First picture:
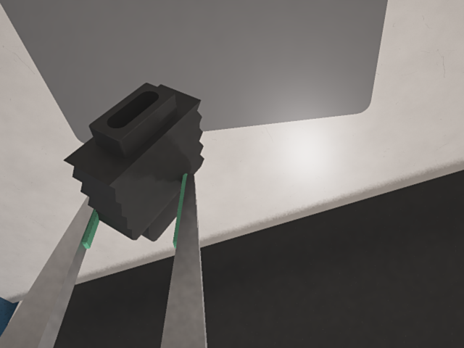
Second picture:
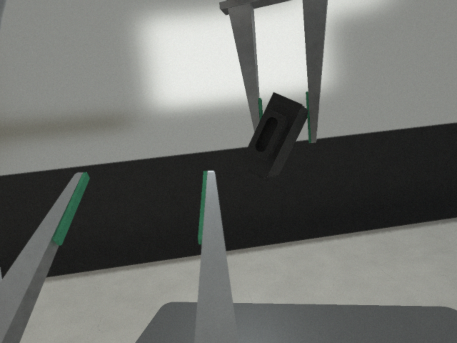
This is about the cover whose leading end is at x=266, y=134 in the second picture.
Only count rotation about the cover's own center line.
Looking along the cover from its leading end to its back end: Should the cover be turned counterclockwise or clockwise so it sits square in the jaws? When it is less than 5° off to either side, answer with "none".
Counterclockwise
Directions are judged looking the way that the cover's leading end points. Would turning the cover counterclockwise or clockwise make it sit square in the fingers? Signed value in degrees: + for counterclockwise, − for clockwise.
-30
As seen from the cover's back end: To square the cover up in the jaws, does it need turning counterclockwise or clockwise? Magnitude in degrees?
Clockwise, 30°
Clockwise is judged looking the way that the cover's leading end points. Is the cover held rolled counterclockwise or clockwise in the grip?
Counterclockwise
